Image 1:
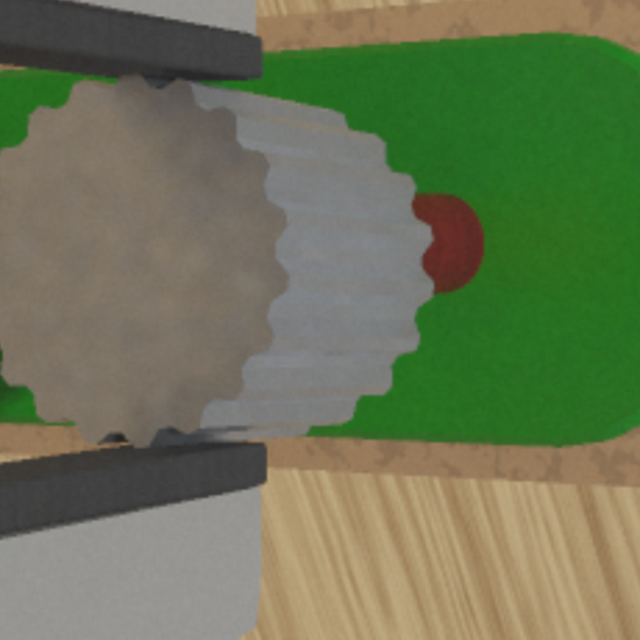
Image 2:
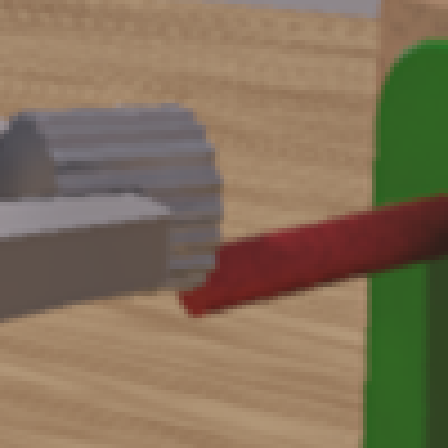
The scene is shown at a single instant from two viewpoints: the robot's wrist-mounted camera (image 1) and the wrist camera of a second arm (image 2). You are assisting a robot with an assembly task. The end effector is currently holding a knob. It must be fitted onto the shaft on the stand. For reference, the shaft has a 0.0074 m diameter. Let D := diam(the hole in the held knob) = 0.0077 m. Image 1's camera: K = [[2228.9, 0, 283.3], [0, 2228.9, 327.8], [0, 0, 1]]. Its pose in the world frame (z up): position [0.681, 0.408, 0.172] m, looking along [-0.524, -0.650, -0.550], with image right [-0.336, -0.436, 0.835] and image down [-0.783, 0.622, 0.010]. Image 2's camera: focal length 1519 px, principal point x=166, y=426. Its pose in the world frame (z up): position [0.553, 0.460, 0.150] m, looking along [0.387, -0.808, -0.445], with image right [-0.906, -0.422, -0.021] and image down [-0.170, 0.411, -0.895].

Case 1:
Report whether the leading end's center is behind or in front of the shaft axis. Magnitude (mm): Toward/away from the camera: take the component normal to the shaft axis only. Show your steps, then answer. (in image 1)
Image 1: leading end at x=282, y=269, shaft at x=156, y=262
Image 2: leading end at x=180, y=198, shaft at x=189, y=284
Let g be the gap along the axis, d the offset away from image 1's camera, and s the offset downward in image 1
s ≈ 1.0 mm
In image 1 it looks -7.2 mm out along the axis: 0.6 g + 0.8 d = -7.2
In image 2 it looks -1.1 mm out along the axis: 0.88 g + 0.17 d - 0.45 s = -1.1
Solving: g = 1.2 mm, d = -9.9 mm
Final answer: 9.9 mm in front

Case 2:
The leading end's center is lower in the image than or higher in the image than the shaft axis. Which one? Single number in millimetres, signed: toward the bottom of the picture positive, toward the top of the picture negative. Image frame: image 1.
1.0

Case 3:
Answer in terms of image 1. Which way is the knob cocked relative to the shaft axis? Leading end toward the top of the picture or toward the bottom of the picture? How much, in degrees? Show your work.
Leading end at x=282, y=269
10 mm back along its center line: x=194, y=264
If it were straight, that would be at x=180, y=277
The difference has a component of 12.8 px toward the top of the picture
At about 18.64 px/mm, that's 12.8 / 18.64 = 0.7 mm
Its back end leans asin(0.7 / 10) = 4° that way, so its leading end points toward the bottom of the picture
Final answer: 4° down

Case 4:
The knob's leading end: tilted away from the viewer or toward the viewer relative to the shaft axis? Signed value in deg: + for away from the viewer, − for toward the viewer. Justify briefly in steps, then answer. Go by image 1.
If it were straight, the knob would be seen about 33° from end-on
It's seen about 28° from end-on
Its back end leans 33 - 28 = 5° toward the viewer, so its leading end points away from the viewer
Final answer: 5
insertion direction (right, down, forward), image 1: [0.55, -0.07, 0.83]
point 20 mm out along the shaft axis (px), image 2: x=20, y=324
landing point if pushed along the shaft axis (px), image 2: x=190, y=196
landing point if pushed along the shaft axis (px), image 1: x=294, y=268
